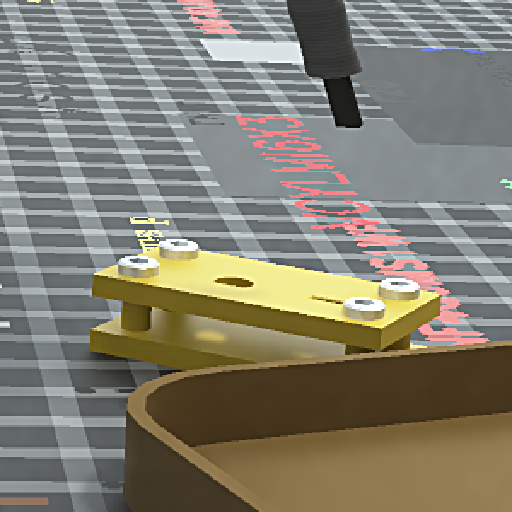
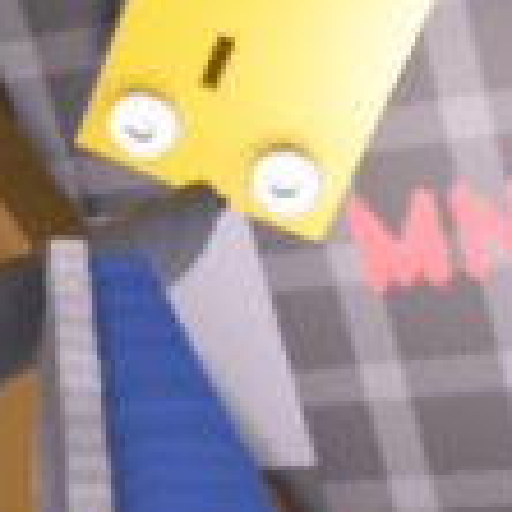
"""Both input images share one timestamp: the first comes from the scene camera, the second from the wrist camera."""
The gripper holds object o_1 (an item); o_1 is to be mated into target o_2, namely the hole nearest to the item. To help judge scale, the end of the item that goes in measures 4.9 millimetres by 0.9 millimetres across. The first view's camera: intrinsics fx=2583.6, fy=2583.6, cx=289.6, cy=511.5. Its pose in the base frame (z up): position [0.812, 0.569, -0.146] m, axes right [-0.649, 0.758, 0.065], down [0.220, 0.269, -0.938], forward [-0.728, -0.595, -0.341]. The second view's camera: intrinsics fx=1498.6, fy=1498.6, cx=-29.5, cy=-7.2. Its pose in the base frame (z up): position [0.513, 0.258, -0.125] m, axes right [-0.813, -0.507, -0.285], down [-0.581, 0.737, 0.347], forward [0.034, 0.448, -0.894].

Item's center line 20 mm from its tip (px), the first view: (316, 9)
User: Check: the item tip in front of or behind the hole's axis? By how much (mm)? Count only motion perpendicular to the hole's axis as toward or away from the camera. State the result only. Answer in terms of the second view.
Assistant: Behind, 0.4 mm
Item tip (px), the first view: (349, 126)
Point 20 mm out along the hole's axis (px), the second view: (183, 156)
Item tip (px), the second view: (209, 220)
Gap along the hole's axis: 28.0 mm
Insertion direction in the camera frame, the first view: [-0.06, 0.94, 0.34]
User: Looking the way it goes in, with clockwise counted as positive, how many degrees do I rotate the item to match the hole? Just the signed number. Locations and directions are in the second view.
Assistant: -13
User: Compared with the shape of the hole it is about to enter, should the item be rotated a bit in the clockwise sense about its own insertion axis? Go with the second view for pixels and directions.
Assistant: No
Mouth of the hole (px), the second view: (216, 62)
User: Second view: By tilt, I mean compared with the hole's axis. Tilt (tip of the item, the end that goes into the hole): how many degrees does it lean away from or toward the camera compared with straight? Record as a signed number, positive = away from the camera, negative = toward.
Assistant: 15°
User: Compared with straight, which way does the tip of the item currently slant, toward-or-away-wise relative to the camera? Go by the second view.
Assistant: Away from the camera
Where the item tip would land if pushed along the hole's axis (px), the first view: (337, 295)
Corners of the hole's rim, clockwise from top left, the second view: (218, 34), (234, 40), (214, 90), (199, 84)
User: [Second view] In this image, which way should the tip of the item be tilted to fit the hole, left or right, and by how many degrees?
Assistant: Left, 15 degrees
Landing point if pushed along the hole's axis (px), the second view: (251, 78)
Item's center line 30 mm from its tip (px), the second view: (56, 298)
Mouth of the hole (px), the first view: (327, 300)
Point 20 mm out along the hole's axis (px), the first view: (336, 179)
